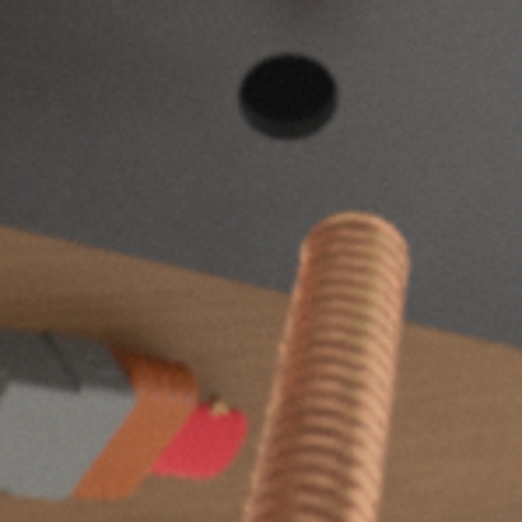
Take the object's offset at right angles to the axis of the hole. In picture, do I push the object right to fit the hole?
No
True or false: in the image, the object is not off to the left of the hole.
True
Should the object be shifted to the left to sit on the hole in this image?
Yes
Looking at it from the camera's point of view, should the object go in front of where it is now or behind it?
front
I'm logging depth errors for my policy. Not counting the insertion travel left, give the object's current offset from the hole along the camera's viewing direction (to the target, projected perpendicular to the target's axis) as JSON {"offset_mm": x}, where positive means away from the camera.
{"offset_mm": 1.2}
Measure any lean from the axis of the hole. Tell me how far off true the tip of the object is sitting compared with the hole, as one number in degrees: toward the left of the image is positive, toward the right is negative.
-10°
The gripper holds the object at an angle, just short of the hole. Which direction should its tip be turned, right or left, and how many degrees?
Left, 10 degrees
